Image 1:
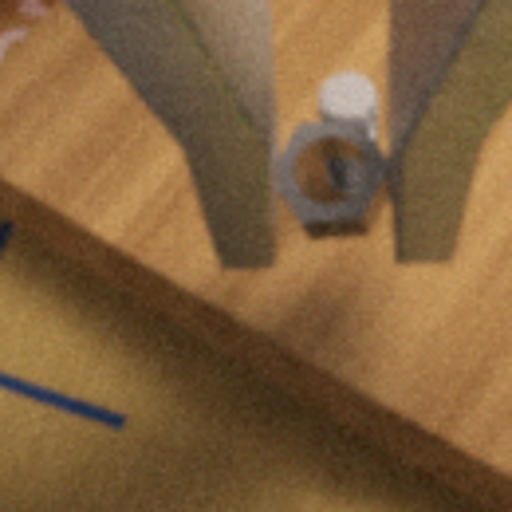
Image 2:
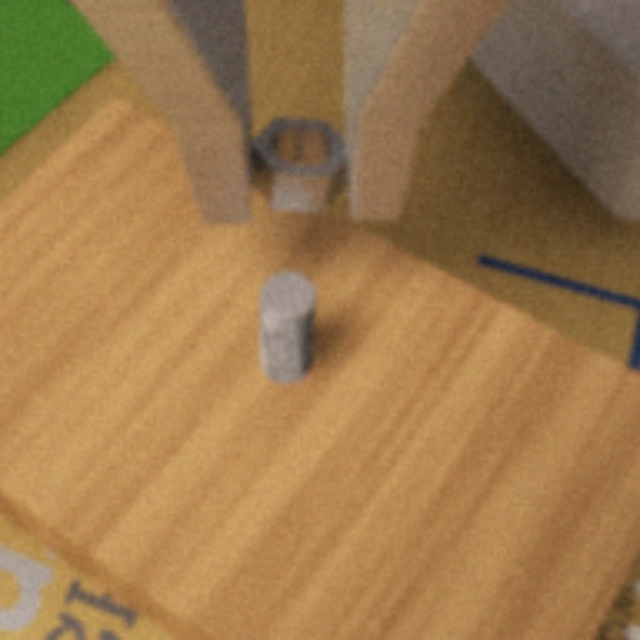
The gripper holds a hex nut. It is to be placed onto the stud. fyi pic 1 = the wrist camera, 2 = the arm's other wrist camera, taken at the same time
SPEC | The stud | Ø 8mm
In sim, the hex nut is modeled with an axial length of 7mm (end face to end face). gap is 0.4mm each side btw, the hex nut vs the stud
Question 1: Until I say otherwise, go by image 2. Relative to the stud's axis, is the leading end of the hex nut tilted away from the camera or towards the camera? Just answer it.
towards

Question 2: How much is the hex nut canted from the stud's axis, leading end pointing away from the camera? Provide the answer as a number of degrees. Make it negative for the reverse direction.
-10

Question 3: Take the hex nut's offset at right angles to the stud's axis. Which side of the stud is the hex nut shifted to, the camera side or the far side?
The far side, 17 mm.

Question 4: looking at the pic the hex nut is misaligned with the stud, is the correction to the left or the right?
to the left

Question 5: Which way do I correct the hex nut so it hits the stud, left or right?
left

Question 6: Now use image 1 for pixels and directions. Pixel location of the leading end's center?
(338, 190)

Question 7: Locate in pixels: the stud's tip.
(347, 94)

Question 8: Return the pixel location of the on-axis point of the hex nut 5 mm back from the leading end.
(332, 175)

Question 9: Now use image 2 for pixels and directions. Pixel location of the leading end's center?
(296, 182)

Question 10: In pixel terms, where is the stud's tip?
(288, 293)

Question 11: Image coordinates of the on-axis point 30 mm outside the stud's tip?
(291, 150)

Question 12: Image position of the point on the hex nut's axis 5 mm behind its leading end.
(300, 155)

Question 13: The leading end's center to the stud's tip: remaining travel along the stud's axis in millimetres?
3 mm

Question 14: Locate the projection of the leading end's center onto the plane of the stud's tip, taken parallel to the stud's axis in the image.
(296, 197)

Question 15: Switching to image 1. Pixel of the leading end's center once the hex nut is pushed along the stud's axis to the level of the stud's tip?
(339, 204)

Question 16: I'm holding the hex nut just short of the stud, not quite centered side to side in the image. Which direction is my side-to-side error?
Leftward.

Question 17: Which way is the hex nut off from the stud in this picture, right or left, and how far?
Left, 2 mm
